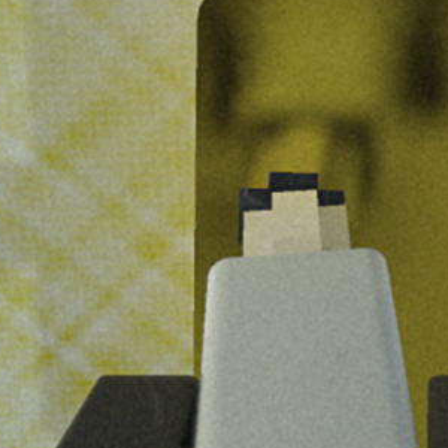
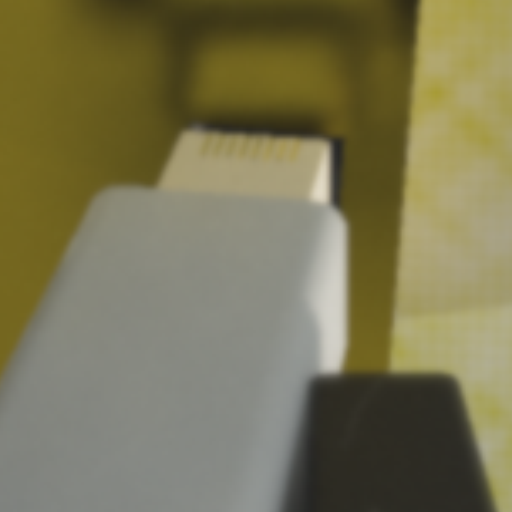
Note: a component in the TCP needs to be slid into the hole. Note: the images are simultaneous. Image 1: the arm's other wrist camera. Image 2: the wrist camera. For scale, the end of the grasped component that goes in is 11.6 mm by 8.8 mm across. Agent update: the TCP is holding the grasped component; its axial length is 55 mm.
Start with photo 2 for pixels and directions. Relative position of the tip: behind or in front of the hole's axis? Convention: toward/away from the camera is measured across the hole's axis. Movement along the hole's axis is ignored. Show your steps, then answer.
Photo 2: tip at (256, 172), hole at (265, 171)
Photo 1: tip at (295, 232), hole at (291, 217)
Let g be the gap along the axis, d the offset away from photo 2's camera, and s the offset to the right in photo 2
s ≈ -0.7 mm
In photo 2 it looks 0.2 mm out along the axis: 0.49 g + 0.87 d = 0.2
In photo 1 it looks 1.7 mm out along the axis: 0.49 g - 0.87 d - 0.06 s = 1.7
Solving: g = 1.9 mm, d = -0.8 mm
Answer: In front

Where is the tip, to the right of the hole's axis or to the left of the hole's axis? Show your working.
Tip at (256, 172), hole at (265, 171)
Gap along the axis ≈ 1.9 mm
Pushed straight in, it lands at (258, 160)
Its miss has a component of 8.8 px to the left
Scale that way ≈ 12.41 px/mm
Offset = 8.8 / 12.41 = 0.7 mm
Answer: Left

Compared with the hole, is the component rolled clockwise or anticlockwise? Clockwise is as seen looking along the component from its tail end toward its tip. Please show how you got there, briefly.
Across its tip, its midline runs from (184, 167) to (328, 177)
Matched to the hole, that would run from (184, 163) to (328, 181)
So it's rolled about 4° anticlockwise
Answer: Anticlockwise
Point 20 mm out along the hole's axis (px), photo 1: (282, 314)
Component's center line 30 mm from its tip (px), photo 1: (304, 398)
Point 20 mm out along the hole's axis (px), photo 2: (236, 313)
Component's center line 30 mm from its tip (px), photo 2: (173, 399)
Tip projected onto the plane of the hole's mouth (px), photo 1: (296, 224)
